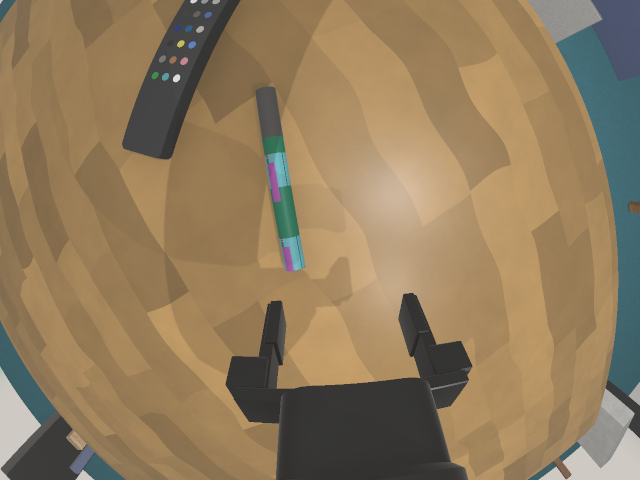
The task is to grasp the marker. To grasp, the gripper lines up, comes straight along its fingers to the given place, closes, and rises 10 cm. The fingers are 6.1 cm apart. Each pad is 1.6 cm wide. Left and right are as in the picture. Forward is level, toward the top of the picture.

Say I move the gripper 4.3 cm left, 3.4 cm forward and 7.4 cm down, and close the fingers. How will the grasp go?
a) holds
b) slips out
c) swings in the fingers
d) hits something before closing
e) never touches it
a

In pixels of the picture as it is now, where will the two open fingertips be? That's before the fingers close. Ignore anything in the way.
(240, 228) and (319, 224)
